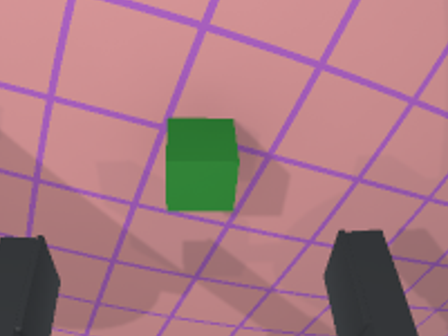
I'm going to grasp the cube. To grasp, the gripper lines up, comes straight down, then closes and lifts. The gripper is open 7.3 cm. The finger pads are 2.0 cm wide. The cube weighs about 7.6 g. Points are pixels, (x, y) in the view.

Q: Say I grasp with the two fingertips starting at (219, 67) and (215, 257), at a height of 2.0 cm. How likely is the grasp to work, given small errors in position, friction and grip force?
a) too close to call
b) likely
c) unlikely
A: a
